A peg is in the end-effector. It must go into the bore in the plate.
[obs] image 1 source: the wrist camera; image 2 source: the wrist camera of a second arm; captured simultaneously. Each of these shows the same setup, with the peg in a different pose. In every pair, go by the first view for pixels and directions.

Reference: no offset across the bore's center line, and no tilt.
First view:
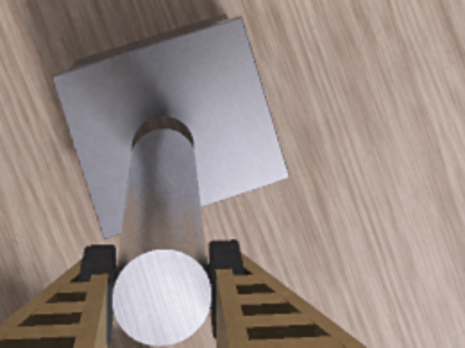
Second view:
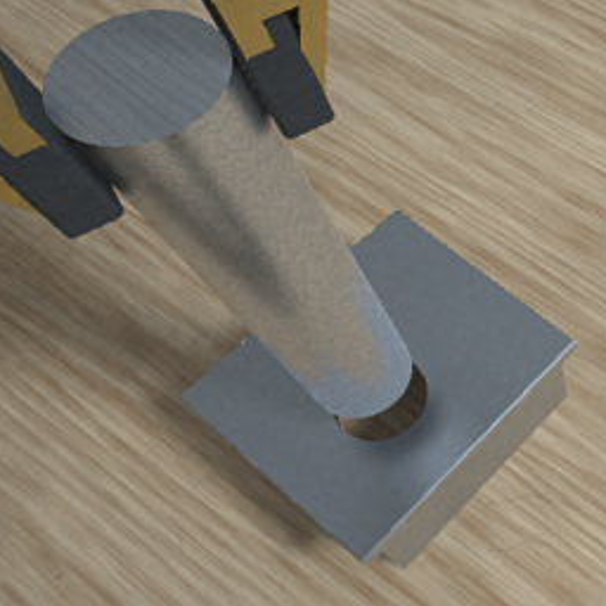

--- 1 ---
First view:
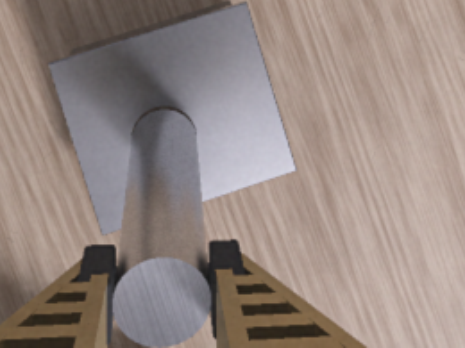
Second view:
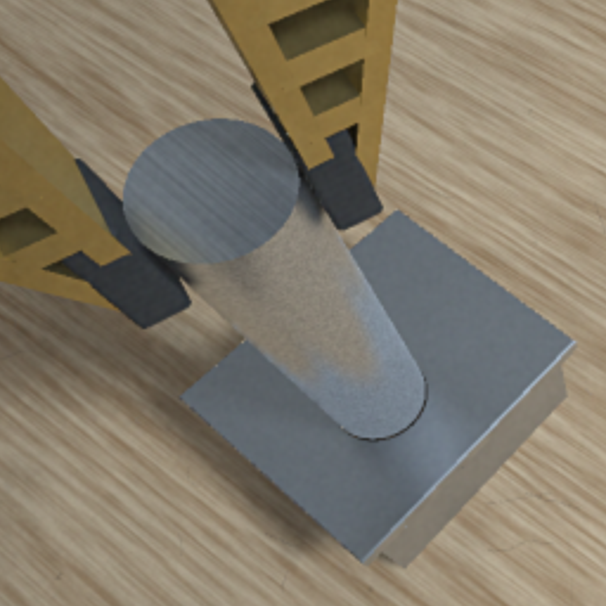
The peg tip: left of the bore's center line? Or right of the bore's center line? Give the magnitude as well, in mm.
0.0 mm
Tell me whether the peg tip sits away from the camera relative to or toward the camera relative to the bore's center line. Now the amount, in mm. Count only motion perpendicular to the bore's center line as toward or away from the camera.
0.0 mm
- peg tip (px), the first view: (164, 140)
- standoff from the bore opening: 1.9 mm

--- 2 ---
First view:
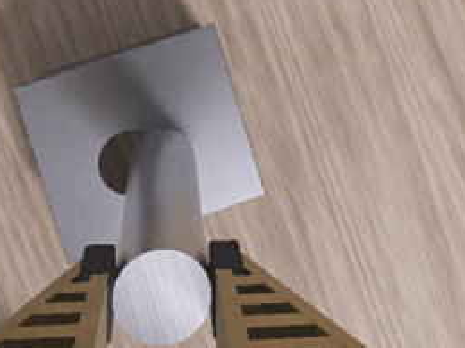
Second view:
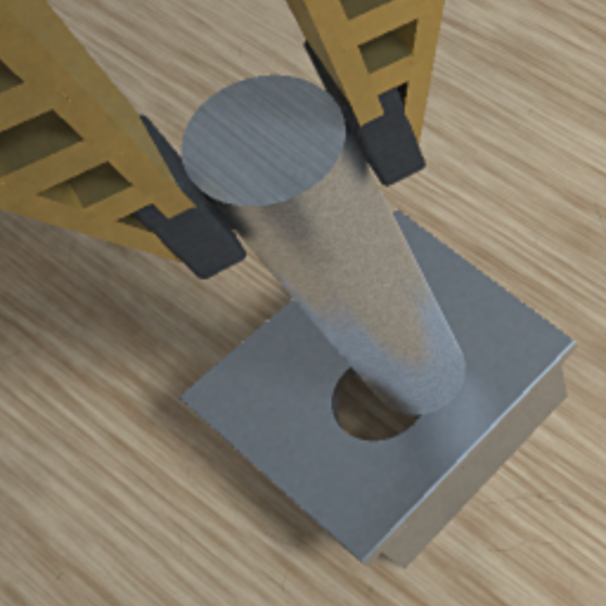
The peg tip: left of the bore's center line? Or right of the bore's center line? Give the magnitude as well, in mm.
right, 9.0 mm
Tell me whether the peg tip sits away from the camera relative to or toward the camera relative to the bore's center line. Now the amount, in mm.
toward, 0.3 mm
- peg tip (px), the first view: (162, 161)
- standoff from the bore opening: 0.6 mm

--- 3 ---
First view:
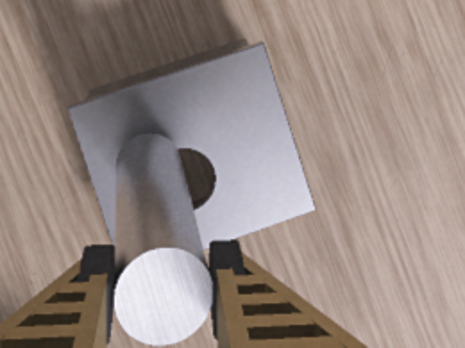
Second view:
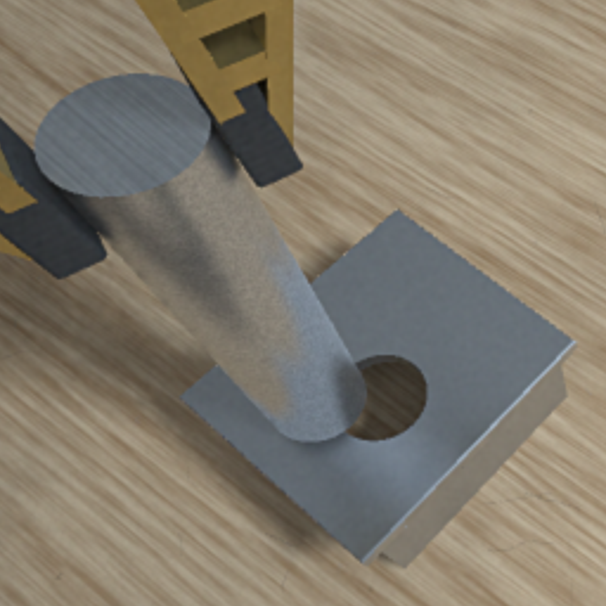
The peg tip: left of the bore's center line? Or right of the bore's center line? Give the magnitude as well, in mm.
left, 10.1 mm
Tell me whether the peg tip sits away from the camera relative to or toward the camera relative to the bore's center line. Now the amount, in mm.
toward, 5.3 mm
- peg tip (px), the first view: (148, 165)
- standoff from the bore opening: 1.9 mm

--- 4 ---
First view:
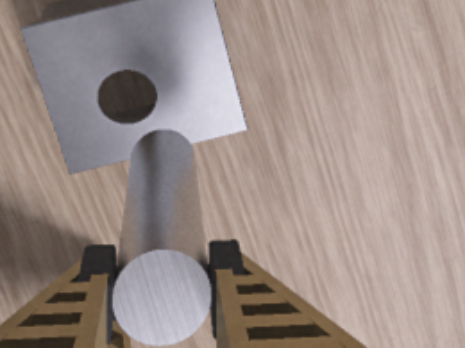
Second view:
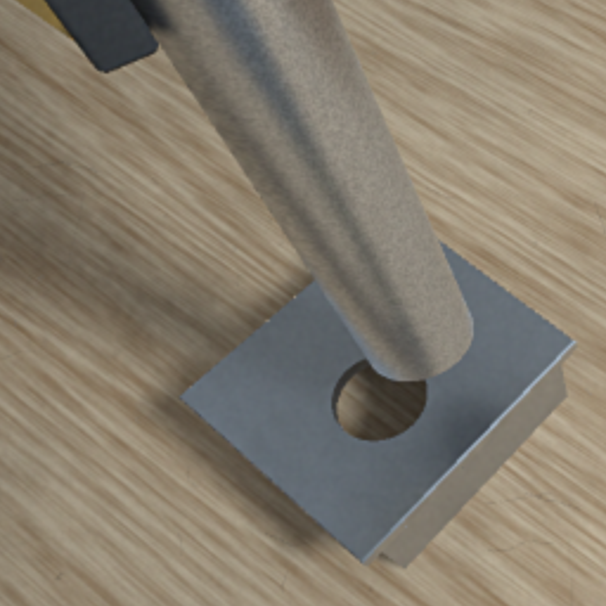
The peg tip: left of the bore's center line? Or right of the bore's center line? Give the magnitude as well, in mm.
right, 12.3 mm
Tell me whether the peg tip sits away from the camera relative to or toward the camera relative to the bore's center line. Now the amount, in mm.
away, 6.7 mm
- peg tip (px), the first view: (162, 161)
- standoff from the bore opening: 23.7 mm
